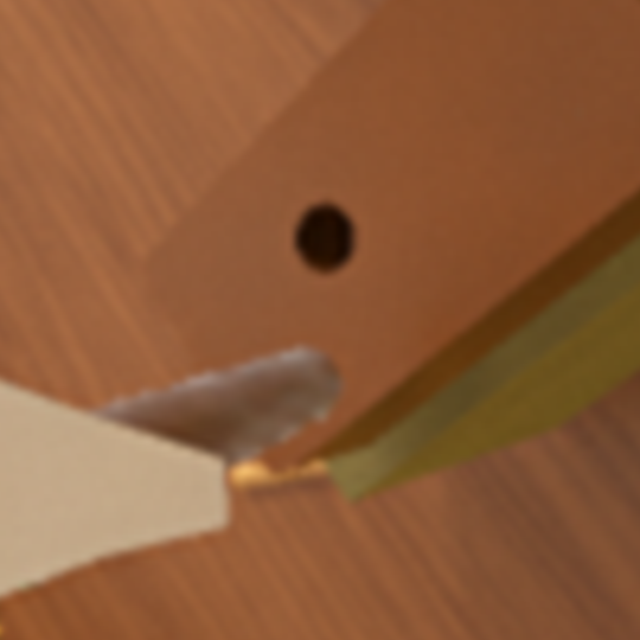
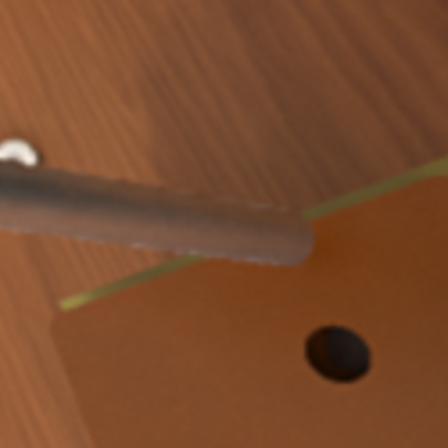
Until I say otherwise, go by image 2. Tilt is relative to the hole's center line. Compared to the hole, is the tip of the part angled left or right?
Right.

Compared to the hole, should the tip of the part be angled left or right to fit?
Left.

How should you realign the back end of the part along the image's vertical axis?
Tilt it down

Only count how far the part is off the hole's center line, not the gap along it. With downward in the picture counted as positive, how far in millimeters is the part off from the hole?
-22.0 mm

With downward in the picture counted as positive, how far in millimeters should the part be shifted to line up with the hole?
+22.0 mm

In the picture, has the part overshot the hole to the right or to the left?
It has overshot to the left.

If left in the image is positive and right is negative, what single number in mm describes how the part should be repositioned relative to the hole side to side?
-2.3 mm

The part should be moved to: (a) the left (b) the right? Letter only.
b
